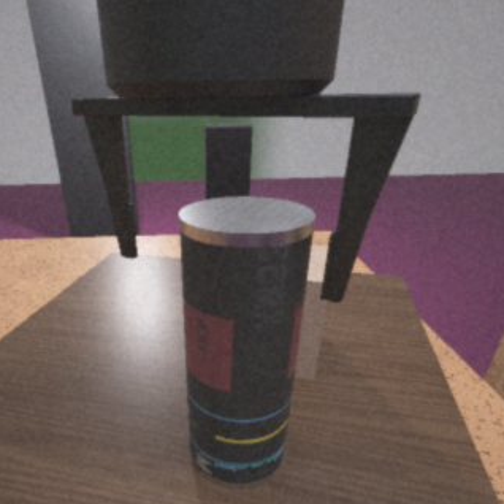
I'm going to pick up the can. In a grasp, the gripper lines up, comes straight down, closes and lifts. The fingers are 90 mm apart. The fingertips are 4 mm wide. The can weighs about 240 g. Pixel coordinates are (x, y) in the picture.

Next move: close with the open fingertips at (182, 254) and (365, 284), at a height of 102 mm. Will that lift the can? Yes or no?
No
